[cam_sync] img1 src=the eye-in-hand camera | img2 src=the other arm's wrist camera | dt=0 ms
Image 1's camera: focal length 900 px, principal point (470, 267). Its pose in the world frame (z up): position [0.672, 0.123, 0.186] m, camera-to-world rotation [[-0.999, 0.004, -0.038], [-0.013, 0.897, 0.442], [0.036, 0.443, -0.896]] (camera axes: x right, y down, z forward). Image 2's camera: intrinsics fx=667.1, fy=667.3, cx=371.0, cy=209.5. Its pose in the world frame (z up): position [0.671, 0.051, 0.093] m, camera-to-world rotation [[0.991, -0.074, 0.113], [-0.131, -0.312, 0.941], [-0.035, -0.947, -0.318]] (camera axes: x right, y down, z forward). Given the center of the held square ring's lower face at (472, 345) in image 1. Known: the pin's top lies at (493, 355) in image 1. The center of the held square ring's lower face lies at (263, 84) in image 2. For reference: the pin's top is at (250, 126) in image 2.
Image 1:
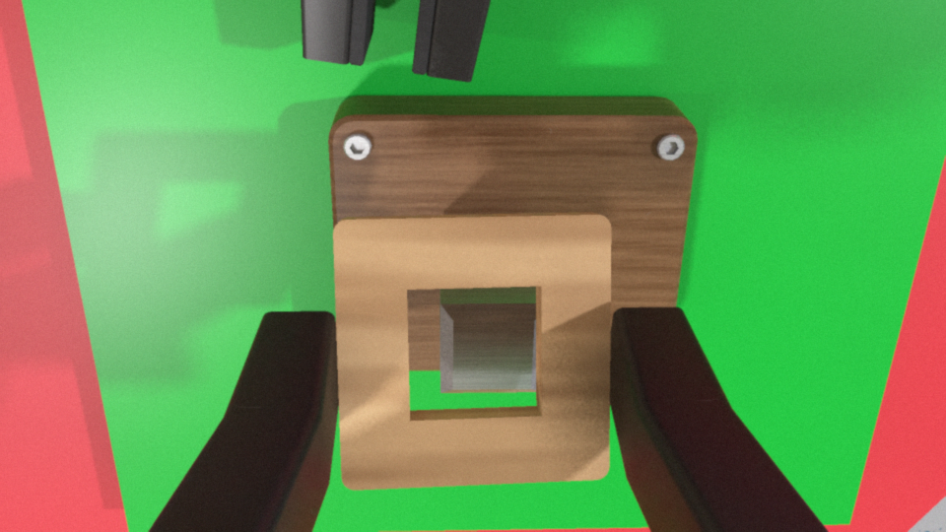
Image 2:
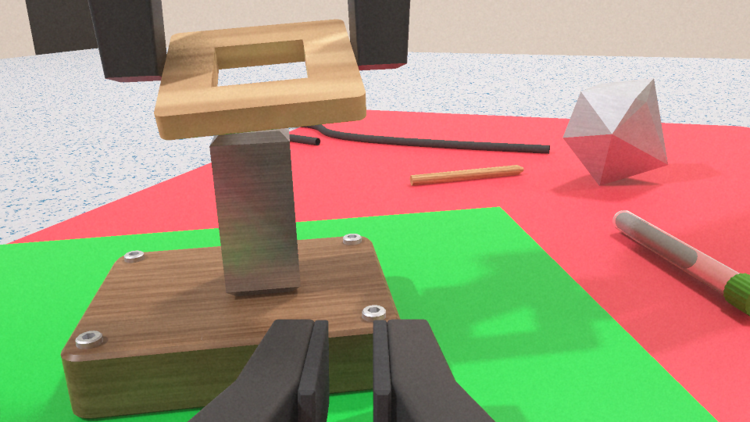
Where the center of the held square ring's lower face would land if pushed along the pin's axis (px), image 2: (267, 133)
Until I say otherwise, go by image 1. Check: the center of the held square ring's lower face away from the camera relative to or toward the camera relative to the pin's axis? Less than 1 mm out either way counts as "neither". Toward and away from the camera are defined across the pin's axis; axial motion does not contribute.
Toward
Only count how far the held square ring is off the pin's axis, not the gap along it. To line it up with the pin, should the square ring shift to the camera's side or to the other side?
the other side
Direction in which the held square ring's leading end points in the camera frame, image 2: [0.03, 0.80, 0.61]
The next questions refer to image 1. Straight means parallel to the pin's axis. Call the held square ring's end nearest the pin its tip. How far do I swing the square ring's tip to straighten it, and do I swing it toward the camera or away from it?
18.2°, toward the camera
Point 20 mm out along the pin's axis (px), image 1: (501, 432)
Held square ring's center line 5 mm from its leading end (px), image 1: (475, 353)
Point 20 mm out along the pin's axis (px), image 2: (241, 33)
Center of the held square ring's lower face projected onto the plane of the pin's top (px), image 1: (469, 311)
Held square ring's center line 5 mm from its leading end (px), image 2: (259, 62)
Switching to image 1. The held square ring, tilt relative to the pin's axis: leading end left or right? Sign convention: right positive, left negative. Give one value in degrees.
-4.2
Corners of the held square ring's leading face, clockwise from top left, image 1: (335, 216), (603, 211), (601, 466), (344, 477)
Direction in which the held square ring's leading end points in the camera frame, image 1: [-0.08, -0.13, 0.99]
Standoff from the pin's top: 10 mm
